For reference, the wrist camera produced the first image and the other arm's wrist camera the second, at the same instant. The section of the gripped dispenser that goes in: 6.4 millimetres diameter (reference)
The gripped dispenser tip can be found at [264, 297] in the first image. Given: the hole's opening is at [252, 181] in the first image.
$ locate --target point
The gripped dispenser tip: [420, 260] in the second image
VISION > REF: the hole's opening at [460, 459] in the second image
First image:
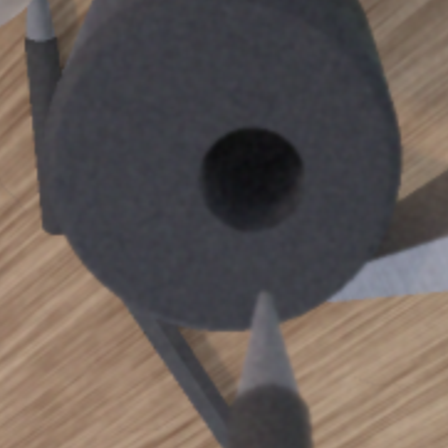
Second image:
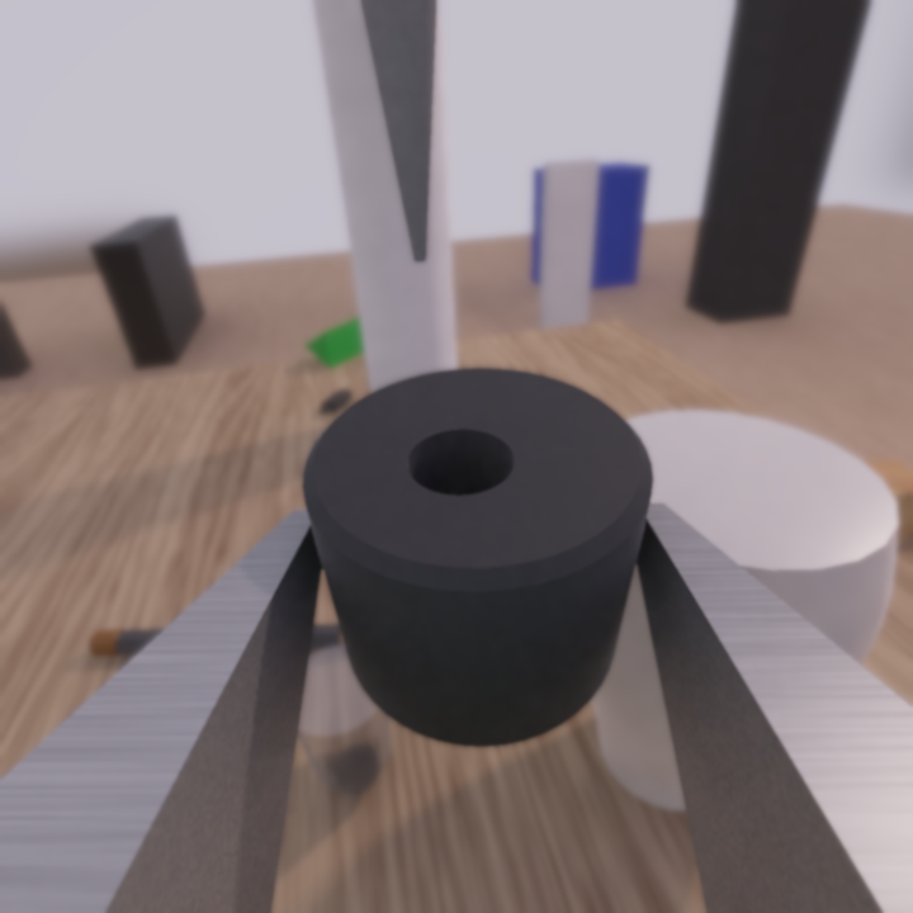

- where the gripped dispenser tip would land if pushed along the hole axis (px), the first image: [262, 203]
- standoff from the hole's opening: 24.3 mm

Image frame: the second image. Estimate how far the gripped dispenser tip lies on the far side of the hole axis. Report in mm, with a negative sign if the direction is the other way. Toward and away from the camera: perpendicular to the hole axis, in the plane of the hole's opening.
0.4
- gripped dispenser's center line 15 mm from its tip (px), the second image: [404, 70]
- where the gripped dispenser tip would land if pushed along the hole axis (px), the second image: [435, 459]
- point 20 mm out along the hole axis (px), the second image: [453, 302]
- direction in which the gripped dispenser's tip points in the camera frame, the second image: [0.04, 0.79, 0.61]
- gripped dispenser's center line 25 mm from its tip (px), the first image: [269, 433]

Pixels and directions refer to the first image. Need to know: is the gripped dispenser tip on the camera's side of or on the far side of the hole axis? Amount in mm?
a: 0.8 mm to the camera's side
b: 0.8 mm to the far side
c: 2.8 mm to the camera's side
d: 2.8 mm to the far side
d

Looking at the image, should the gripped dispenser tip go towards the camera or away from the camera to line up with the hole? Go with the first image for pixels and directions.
towards
